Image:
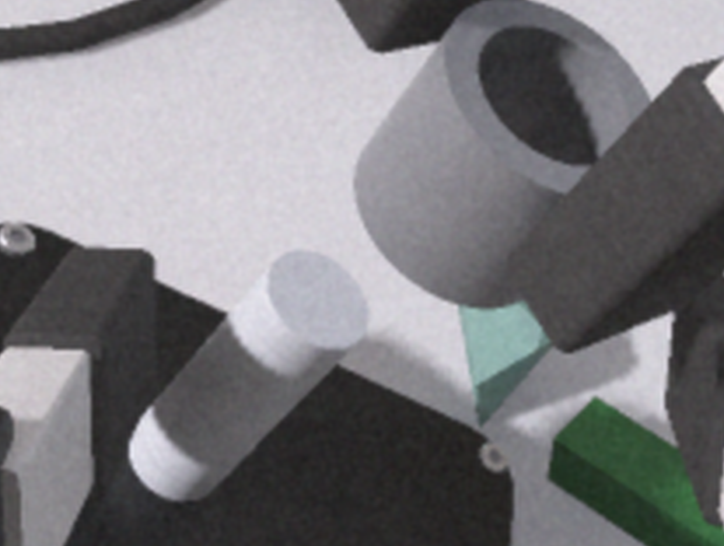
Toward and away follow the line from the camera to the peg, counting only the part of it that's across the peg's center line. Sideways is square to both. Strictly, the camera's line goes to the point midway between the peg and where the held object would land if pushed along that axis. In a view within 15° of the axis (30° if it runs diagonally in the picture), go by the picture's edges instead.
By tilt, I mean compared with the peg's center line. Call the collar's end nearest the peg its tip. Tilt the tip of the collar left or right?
Left
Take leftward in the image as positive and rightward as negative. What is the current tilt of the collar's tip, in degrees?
-2.6°
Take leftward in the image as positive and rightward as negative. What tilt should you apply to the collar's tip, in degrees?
2.6°
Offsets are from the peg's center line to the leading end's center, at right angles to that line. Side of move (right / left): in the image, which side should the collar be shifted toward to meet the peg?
Left
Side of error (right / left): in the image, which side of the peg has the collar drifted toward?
Right
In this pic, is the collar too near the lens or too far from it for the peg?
Too near
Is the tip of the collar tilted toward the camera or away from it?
away
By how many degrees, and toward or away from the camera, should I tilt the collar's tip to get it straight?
6.1 degrees, toward the camera.
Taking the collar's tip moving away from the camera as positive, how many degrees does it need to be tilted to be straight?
-6.1°
